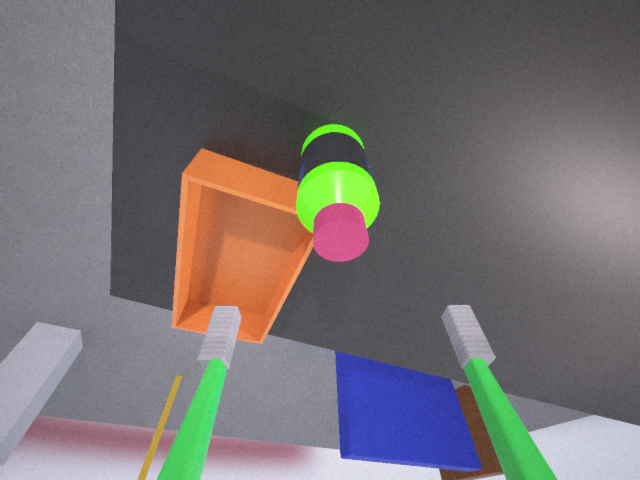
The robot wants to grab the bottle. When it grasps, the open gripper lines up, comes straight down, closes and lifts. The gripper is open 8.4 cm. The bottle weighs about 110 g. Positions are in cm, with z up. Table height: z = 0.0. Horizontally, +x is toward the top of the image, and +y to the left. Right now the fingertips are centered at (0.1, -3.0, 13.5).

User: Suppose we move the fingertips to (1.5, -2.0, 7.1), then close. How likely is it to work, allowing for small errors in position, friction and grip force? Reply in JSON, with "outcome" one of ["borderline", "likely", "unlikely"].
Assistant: {"outcome": "borderline"}

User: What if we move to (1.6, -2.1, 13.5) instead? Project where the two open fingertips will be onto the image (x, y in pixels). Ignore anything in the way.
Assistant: (207, 289) and (431, 288)

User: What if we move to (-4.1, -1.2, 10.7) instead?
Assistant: (232, 311) and (374, 310)
